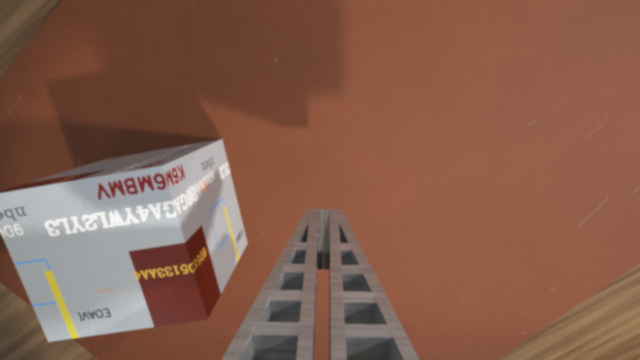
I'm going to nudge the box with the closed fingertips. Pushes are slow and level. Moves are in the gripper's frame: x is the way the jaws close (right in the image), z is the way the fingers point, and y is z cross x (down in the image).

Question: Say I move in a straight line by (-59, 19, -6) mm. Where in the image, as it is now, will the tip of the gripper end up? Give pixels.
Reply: (180, 259)

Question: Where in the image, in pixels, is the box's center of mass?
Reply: (148, 225)

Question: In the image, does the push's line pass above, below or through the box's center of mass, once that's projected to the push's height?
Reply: Below it

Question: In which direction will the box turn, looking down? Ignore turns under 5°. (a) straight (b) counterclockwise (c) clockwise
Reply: c

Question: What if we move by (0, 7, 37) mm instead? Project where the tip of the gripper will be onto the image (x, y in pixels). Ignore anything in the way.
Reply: (324, 183)

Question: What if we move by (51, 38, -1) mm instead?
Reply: (435, 289)

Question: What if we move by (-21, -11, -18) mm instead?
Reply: (259, 221)

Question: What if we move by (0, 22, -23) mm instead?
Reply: (322, 304)
